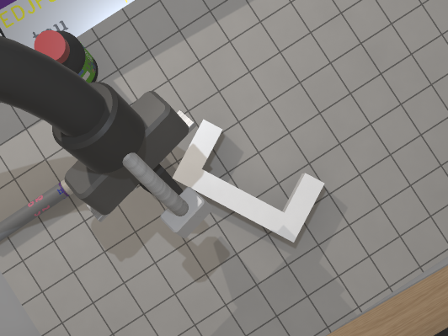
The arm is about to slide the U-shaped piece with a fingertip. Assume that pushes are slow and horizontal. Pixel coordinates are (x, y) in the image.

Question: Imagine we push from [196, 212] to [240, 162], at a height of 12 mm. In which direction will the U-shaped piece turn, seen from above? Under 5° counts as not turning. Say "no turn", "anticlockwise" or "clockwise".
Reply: clockwise
